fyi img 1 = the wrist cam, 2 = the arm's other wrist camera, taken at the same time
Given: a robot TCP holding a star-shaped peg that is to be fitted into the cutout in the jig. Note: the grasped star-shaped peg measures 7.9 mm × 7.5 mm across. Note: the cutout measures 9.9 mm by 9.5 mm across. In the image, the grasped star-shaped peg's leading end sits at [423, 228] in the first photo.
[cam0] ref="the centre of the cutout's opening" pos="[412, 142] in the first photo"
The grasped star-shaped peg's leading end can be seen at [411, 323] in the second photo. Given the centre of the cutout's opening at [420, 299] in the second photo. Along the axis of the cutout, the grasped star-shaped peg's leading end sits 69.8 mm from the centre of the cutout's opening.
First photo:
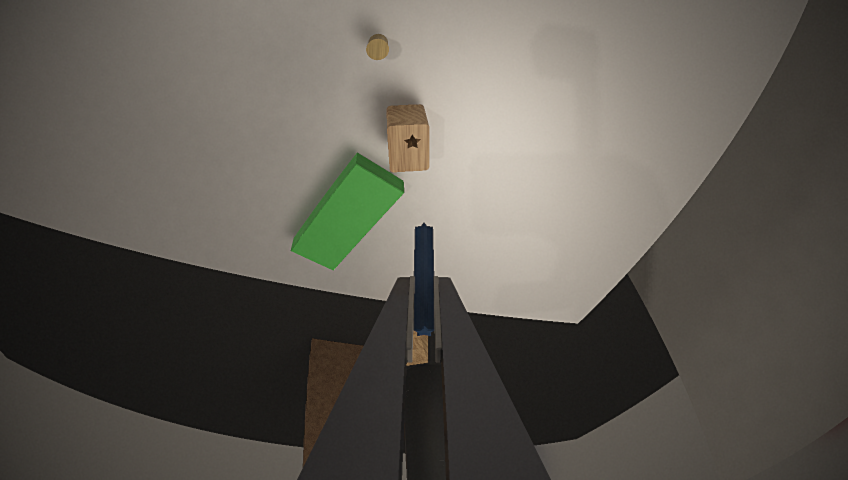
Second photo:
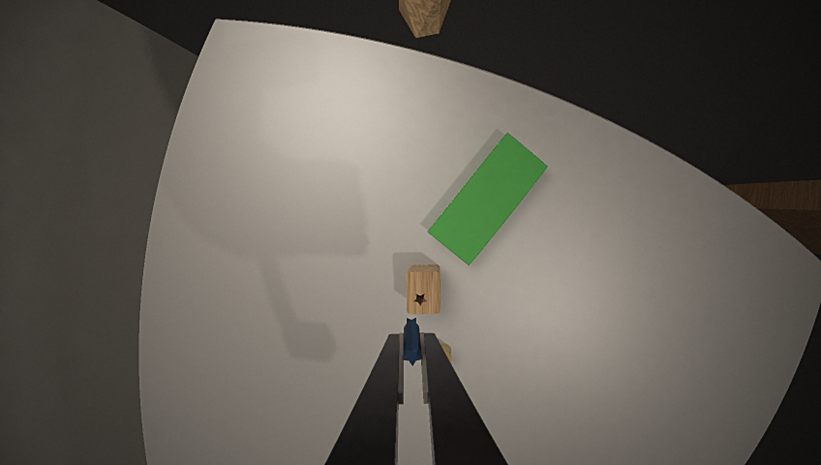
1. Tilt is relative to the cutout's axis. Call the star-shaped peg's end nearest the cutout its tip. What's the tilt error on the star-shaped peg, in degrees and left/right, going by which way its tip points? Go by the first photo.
6° right
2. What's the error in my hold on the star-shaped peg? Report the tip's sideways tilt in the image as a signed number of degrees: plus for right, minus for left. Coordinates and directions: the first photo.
6°
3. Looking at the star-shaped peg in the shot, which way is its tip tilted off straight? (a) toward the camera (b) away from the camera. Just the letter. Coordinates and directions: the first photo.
a
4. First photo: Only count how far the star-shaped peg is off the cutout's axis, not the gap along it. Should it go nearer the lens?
Yes
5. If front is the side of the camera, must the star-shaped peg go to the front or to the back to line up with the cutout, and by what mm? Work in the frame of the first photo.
To the front, 5.4 mm.
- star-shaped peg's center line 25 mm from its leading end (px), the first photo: [423, 273]
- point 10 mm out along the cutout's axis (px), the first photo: [413, 150]
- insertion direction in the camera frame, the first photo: [-0.10, -0.68, 0.72]
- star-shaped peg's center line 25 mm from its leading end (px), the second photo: [411, 337]
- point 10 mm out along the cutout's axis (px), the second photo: [419, 303]
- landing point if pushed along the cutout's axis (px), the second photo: [420, 292]
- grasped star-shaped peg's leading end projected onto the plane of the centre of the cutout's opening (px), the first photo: [412, 150]
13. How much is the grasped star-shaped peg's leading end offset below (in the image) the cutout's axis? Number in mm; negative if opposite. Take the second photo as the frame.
-5.4
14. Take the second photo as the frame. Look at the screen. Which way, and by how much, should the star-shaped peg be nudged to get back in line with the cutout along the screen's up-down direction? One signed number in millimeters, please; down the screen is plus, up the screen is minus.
+5.4 mm
